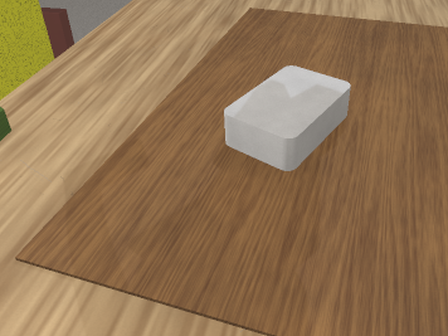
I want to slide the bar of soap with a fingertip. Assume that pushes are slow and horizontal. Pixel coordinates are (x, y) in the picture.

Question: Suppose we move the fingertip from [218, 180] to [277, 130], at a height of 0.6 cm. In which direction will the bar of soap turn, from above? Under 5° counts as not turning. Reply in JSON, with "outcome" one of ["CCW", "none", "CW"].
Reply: {"outcome": "none"}
